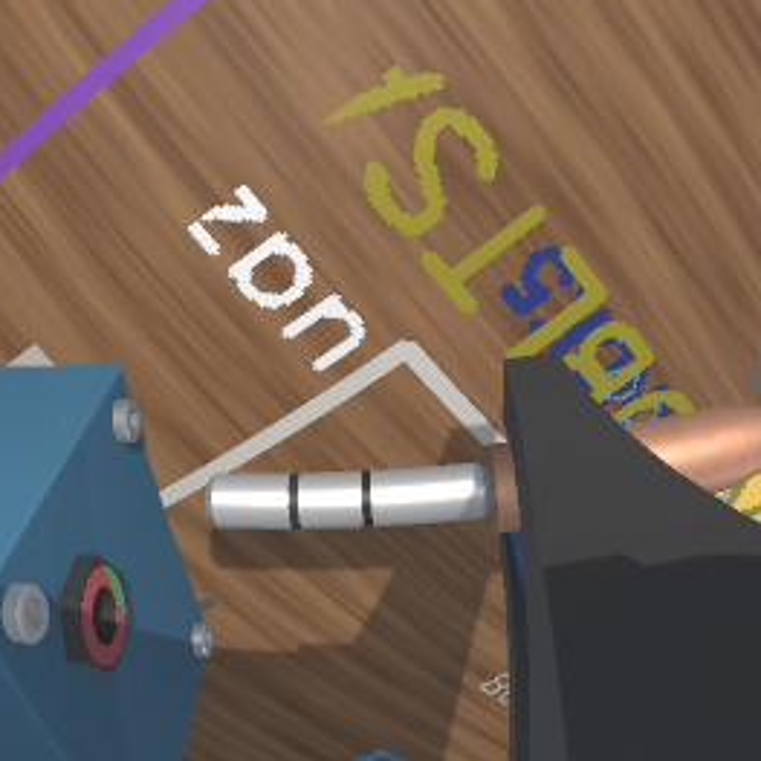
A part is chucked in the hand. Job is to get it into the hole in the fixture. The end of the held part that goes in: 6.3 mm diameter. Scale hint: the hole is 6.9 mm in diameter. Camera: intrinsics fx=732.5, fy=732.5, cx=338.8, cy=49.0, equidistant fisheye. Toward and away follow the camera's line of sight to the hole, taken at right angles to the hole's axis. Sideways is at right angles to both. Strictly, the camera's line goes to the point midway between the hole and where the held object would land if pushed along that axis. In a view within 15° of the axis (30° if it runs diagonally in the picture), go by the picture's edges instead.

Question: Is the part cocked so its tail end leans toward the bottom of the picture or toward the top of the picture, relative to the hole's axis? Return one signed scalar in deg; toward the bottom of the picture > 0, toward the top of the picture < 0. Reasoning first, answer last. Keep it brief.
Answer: Leading end at (209, 499)
50 mm back along its center line: (666, 460)
If it were straight, that would be at (666, 432)
The difference has a component of 26.6 px toward the bottom of the picture
At about 8.55 px/mm, that's 26.6 / 8.55 = 3.1 mm
Its tail end leans asin(3.1 / 50) = 4° that way, so its leading end points toward the top of the picture
Final answer: +4

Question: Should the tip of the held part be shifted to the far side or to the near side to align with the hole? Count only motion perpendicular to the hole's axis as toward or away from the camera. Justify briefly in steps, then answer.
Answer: Leading end at (209, 499), hole at (105, 615)
Gap along the axis ≈ 11.1 mm
Pushed straight in, it lands at (115, 500)
Its miss has a component of 12.8 px to the far side
Scale that way ≈ 3.58 px/mm
Offset = 12.8 / 3.58 = 3.6 mm
Final answer: near side

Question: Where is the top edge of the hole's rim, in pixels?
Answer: (104, 585)

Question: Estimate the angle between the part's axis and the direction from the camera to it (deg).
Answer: 76 deg

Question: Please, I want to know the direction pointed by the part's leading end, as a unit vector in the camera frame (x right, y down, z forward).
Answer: [-1.00, 0.07, 0.04]
